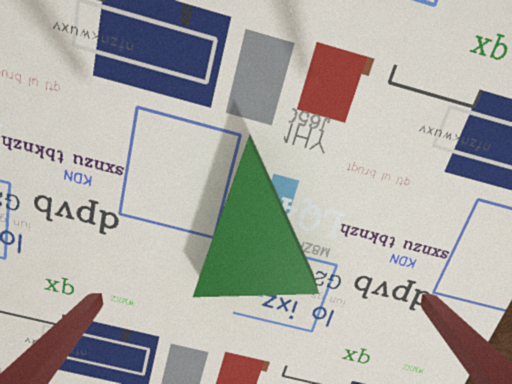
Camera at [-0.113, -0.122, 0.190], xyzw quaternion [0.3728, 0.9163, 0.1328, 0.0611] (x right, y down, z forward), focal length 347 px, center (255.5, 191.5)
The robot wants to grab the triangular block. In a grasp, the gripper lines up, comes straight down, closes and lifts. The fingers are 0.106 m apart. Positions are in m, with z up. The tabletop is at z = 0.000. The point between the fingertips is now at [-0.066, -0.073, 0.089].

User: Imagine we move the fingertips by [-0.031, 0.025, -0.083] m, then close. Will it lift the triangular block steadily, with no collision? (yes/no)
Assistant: no

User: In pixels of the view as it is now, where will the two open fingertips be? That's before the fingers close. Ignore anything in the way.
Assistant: [237, 206] and [428, 206]

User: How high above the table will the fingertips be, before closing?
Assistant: 0.006 m

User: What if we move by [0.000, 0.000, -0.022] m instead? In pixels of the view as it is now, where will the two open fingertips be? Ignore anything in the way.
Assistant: [127, 265] and [395, 266]

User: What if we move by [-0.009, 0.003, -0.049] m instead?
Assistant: [165, 230] and [394, 230]

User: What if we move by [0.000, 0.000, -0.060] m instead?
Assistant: [155, 228] and [367, 228]
